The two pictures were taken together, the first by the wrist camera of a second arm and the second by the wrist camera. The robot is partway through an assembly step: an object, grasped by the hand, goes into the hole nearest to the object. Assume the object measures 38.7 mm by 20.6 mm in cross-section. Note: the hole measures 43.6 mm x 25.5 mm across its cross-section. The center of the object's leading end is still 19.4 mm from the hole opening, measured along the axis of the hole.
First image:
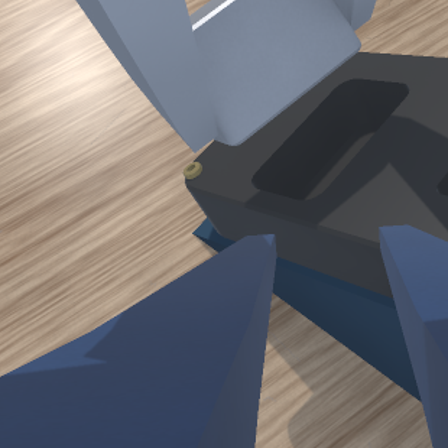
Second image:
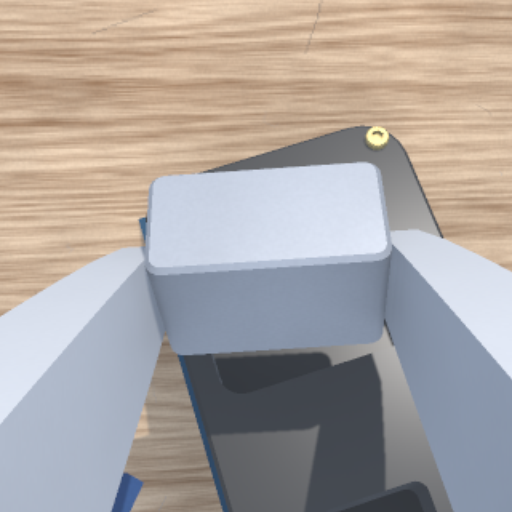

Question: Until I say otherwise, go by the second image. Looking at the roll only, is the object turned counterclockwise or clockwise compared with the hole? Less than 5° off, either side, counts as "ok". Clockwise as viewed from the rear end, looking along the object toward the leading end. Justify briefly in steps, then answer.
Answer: Across its leading end, its midline runs from x=176, y=310 to x=373, y=297
Matched to the hole, that would run from x=179, y=331 to x=367, y=277
So it's rolled about 15° clockwise
So: Clockwise

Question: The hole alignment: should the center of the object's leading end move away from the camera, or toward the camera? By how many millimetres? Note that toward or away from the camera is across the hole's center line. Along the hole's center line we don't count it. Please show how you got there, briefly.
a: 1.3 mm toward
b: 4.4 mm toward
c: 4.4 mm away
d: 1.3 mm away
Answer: The second image: leading end at x=274, y=304, hole at x=306, y=312
The first image: leading end at x=286, y=94, hole at x=330, y=134
Let g be the gap along the axis, d the offset away from the second image's camera, and s the offset to the right in the second image
s ≈ -6.2 mm
In the second image it looks 1.4 mm out along the axis: 0.31 g + 0.95 d + 0.06 s = 1.4
In the first image it looks 13.2 mm out along the axis: 0.85 g + 0.5 d + 0.16 s = 13.2
Solving: g = 19.3 mm, d = -4.4 mm
So: c

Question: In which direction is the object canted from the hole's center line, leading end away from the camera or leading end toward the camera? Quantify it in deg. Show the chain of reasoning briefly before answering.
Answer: Leading end at x=274, y=304
20 mm back along its center line: x=268, y=238
If it were straight, that would be at x=270, y=264
The difference has a component of 27.7 px away from the camera
At about 5.58 px/mm, that's 27.7 / 5.58 = 5.0 mm
Its rear end leans asin(5.0 / 20) = 14° that way, so its leading end points toward the camera
So: 14° toward

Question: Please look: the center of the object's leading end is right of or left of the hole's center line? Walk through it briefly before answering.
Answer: Leading end at x=274, y=304, hole at x=306, y=312
Gap along the axis ≈ 19.4 mm
Pushed straight in, it lands at x=278, y=333
Its miss has a component of 29.6 px left
Scale that way ≈ 4.74 px/mm
Offset = 29.6 / 4.74 = 6.2 mm
So: Left

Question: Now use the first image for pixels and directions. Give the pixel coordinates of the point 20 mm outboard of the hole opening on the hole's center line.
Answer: x=296, y=72

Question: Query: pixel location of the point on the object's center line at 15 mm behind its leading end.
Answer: x=250, y=41

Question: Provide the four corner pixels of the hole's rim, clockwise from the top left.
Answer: x=345, y=77, x=417, y=84, x=312, y=204, x=243, y=185

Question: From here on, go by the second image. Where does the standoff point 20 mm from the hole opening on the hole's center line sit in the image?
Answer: x=306, y=278

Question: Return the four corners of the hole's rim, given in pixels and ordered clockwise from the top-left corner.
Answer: x=191, y=289, x=382, y=229, x=425, y=335, x=225, y=400

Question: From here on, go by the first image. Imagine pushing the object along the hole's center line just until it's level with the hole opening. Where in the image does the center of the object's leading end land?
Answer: x=320, y=155

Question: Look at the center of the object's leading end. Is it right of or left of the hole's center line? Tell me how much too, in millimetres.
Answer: 4.6 mm left

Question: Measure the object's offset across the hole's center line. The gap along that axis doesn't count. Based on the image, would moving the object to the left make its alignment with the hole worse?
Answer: Yes
